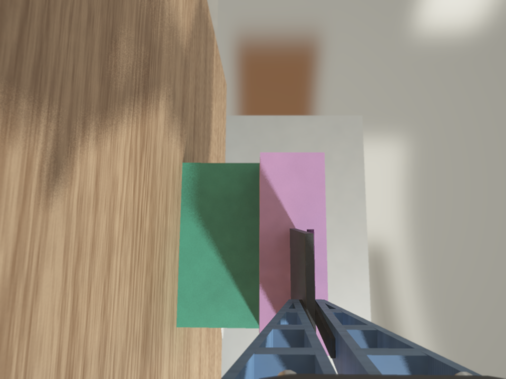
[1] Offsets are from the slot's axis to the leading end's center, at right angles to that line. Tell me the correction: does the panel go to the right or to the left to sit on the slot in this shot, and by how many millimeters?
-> To the right, 11 millimeters

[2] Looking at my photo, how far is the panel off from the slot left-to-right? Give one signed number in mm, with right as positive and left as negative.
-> -11 mm
